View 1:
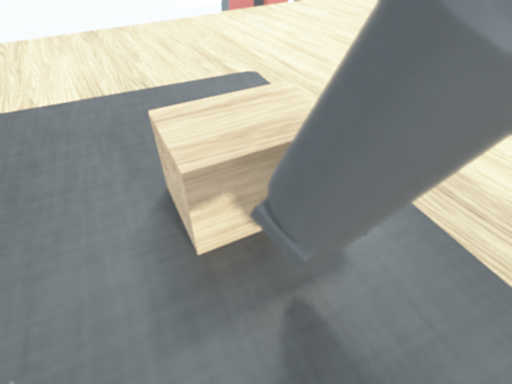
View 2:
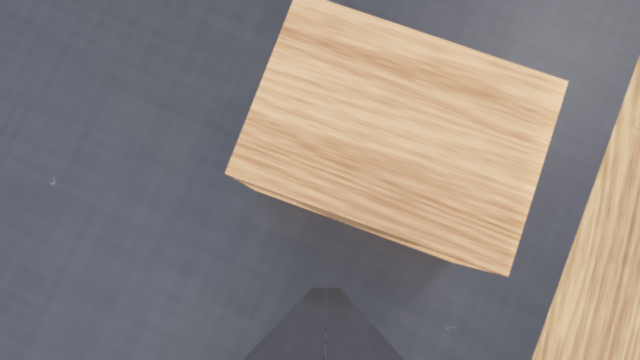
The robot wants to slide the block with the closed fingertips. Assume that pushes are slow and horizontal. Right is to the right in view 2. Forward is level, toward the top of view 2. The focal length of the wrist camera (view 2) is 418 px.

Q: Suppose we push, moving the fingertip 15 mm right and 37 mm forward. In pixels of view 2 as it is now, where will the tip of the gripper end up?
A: [365, 193]

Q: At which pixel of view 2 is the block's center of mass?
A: [385, 145]

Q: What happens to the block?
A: It slides along with almost no turn.
